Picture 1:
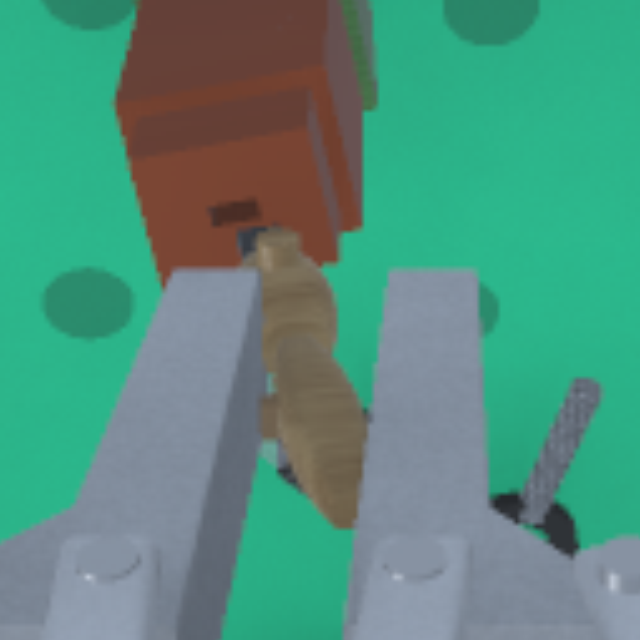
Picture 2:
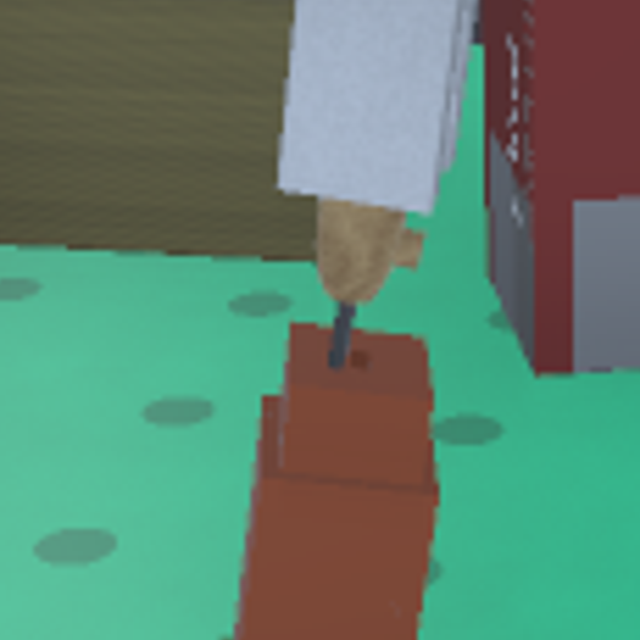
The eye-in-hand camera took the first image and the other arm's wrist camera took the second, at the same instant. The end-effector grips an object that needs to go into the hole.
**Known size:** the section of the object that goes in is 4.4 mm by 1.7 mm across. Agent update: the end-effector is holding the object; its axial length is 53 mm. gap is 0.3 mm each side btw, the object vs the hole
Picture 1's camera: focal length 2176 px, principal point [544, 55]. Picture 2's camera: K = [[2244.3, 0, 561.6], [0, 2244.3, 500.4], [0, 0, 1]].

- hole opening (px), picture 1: [234, 212]
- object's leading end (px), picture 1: [258, 234]
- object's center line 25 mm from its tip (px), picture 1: [296, 347]
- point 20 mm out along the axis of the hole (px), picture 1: [222, 311]
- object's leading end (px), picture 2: [337, 359]
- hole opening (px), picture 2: [360, 360]
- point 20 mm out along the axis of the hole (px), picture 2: [384, 189]
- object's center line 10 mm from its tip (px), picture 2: [350, 282]
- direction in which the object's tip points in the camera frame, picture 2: [-0.20, 0.79, 0.58]
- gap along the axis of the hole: 1 mm
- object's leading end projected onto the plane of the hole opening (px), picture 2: [337, 363]
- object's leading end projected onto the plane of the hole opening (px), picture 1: [258, 231]

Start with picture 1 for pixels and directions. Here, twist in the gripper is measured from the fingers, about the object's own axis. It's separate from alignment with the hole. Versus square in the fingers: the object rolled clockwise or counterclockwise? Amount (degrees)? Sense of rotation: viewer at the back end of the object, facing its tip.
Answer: Can't tell exactly from this view: probably between 12° clockwise and 18° counterclockwise. I'd look again from closer, or from another side.

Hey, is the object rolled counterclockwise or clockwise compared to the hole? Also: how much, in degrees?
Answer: Unclear from this view: probably between 19° clockwise and 12° counterclockwise. I'd look again from closer, or from another side.

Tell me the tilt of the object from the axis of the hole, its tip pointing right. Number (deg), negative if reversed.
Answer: -10

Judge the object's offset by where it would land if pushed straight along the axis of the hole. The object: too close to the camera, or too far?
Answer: Too far

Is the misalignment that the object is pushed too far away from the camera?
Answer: Yes

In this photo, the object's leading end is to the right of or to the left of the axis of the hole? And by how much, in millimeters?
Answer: 3 mm right

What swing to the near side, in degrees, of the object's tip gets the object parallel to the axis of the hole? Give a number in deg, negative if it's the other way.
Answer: 4

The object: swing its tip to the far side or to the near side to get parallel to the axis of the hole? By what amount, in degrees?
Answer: 4° to the near side

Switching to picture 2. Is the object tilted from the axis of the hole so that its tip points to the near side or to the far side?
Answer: far side

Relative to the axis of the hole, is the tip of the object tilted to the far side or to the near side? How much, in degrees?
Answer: 11° to the far side
